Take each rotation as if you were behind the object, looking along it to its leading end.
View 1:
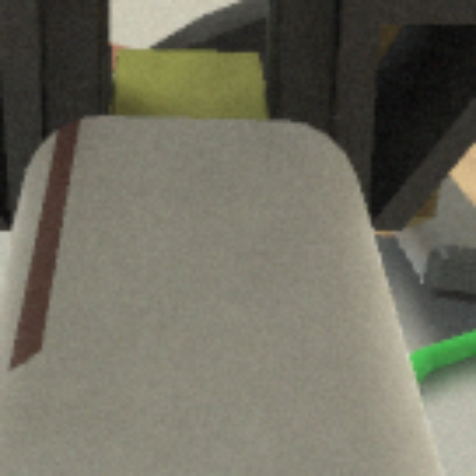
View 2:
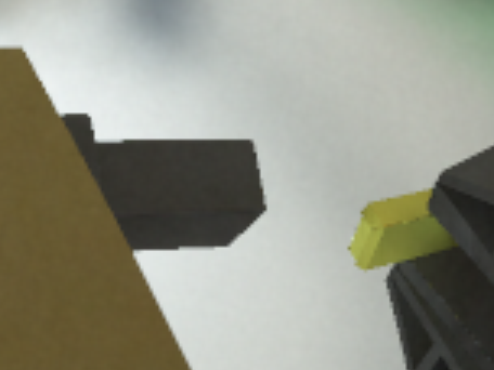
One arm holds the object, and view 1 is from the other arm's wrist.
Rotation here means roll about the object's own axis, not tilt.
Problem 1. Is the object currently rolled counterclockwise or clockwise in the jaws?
Clockwise
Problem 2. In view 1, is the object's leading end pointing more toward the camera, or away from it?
Toward
